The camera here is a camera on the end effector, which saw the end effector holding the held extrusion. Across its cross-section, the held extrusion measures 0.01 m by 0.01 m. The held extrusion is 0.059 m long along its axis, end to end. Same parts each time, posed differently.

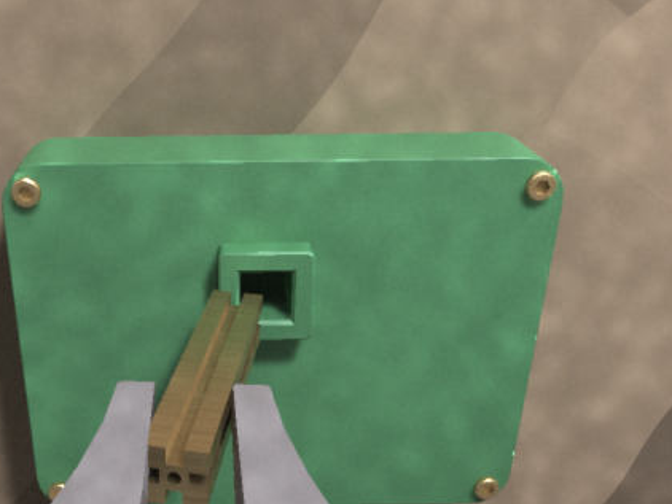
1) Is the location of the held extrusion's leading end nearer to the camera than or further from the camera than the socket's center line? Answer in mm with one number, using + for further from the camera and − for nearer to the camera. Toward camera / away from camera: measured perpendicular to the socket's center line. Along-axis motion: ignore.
1.3
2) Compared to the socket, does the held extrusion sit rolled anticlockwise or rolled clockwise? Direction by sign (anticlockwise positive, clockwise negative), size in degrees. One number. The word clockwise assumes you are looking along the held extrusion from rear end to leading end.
-2.7
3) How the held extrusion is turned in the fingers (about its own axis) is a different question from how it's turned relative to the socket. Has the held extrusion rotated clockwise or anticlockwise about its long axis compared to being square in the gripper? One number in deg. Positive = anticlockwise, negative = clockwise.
0.0
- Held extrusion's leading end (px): [236, 315]
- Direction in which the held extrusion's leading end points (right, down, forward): [0.18, -0.49, 0.85]

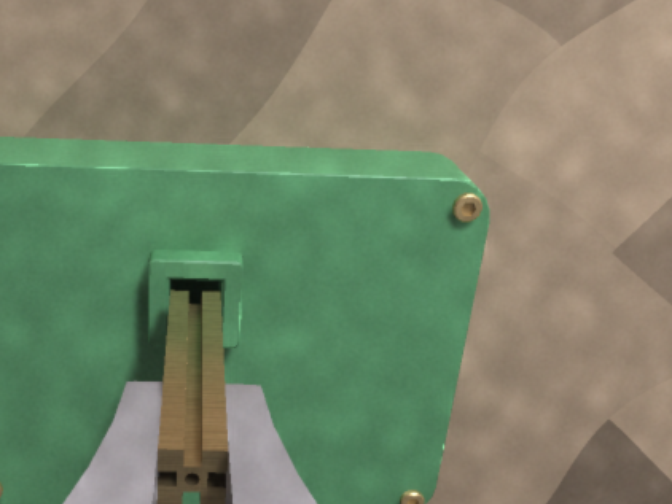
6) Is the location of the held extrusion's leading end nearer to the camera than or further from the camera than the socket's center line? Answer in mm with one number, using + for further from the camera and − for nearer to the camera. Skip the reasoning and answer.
0.0
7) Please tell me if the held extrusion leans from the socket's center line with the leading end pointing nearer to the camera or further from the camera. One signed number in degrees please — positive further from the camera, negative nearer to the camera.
0.0
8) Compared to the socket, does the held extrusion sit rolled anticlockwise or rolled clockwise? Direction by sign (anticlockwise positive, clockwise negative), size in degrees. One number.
0.0
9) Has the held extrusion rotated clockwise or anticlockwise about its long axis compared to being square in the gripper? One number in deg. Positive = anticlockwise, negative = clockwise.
0.0
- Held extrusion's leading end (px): [194, 314]
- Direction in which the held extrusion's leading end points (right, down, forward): [0.00, -0.50, 0.87]

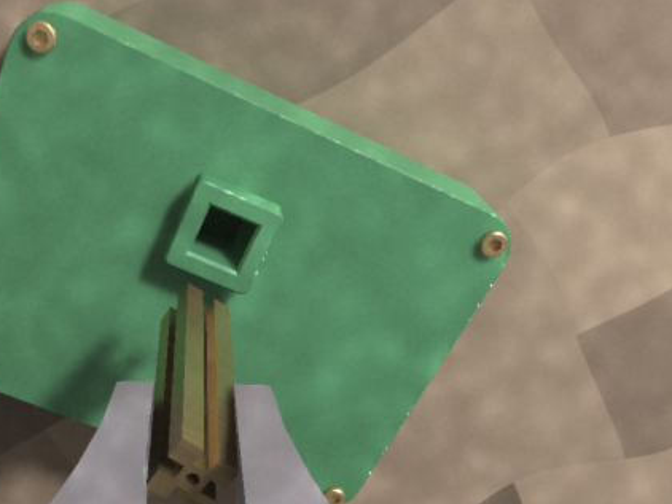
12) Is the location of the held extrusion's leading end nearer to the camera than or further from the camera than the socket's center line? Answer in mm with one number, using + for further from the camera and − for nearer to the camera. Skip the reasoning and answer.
11.5
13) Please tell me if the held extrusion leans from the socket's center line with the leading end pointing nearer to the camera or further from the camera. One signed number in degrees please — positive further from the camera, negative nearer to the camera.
0.0
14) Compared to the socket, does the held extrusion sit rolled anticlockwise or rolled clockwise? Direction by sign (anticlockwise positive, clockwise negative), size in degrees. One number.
-9.8
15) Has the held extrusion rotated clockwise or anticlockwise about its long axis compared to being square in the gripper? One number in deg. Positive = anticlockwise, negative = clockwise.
-31.6
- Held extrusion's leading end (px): [194, 314]
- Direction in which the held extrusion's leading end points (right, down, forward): [0.00, -0.50, 0.87]

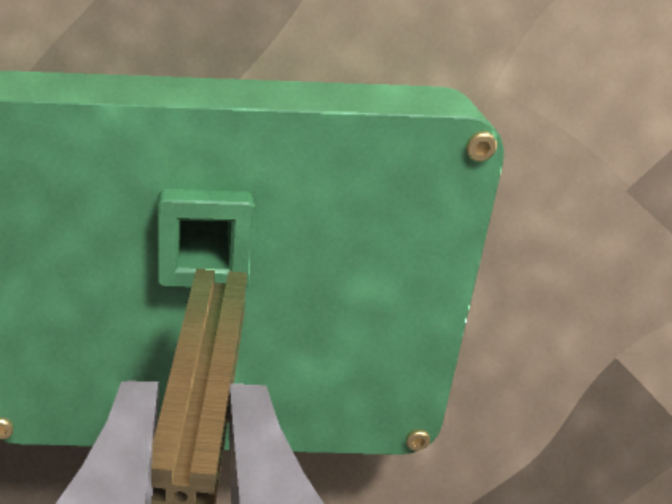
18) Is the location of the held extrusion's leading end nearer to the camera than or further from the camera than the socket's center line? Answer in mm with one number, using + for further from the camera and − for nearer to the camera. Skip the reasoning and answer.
5.2
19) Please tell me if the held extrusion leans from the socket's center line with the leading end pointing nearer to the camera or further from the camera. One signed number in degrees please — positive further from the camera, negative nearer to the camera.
-3.2
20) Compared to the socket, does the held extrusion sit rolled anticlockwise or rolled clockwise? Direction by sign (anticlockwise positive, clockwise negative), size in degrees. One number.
-0.1
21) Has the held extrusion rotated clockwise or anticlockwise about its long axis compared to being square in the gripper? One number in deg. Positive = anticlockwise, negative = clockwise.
0.1
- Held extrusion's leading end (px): [220, 292]
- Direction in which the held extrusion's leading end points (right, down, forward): [0.11, -0.61, 0.78]

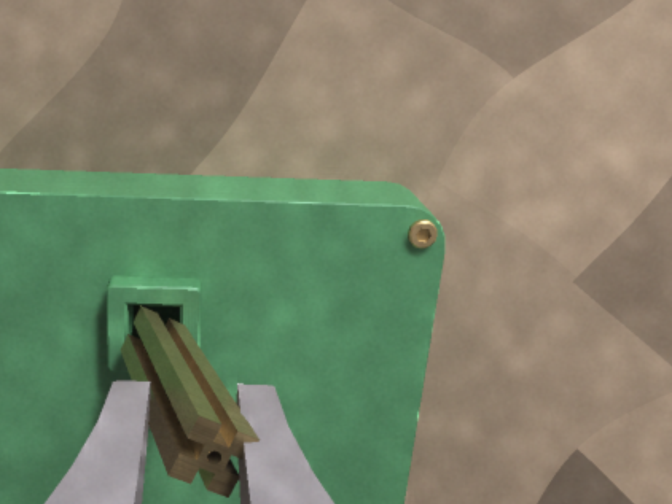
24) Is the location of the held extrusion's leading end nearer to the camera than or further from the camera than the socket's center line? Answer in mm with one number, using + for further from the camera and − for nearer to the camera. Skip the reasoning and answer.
0.1
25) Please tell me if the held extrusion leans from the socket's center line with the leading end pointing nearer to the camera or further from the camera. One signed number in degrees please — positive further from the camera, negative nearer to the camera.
6.3
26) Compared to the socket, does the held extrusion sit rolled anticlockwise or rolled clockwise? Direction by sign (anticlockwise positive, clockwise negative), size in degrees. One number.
-25.3
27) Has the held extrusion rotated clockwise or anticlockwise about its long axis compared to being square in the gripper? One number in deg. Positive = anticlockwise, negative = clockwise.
-24.9
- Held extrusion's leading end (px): [152, 337]
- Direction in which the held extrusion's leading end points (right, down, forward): [-0.20, -0.37, 0.91]

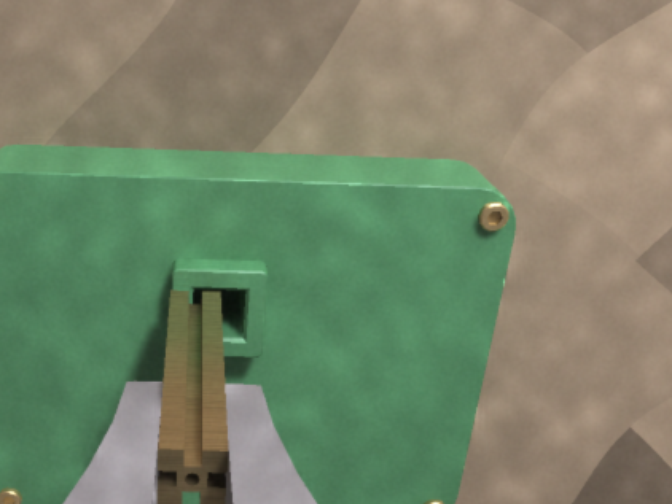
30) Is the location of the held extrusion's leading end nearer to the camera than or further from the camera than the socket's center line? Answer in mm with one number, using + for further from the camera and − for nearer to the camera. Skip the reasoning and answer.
-1.2
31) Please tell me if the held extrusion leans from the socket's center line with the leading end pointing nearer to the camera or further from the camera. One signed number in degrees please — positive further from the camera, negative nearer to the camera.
0.0
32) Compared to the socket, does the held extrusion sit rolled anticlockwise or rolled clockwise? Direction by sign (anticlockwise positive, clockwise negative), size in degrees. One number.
-0.3
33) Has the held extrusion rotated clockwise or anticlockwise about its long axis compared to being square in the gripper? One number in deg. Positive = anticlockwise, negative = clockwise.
-0.3
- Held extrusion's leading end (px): [194, 314]
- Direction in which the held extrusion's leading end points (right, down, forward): [0.00, -0.50, 0.87]
